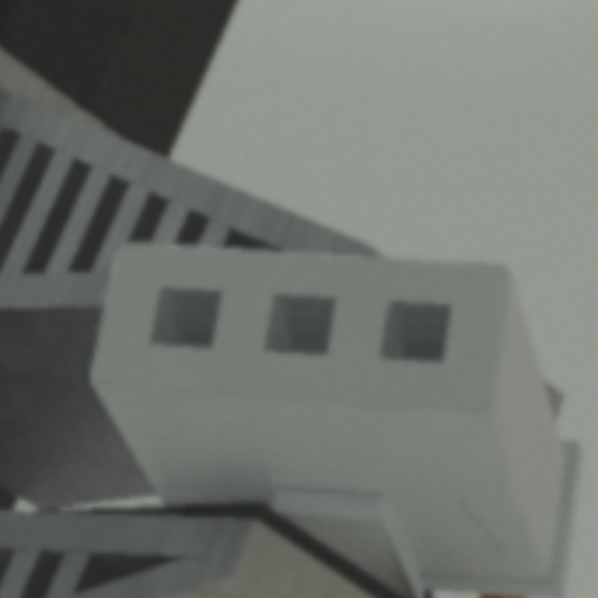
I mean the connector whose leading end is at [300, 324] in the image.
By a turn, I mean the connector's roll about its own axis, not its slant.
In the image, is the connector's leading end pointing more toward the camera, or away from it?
toward
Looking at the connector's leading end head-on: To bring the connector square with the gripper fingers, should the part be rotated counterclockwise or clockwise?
clockwise
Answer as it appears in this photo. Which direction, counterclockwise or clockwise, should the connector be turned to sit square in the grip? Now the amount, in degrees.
12.2° clockwise
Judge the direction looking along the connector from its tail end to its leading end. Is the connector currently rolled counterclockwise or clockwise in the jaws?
clockwise
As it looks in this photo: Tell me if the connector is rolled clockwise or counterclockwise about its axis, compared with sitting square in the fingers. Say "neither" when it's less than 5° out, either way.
counterclockwise
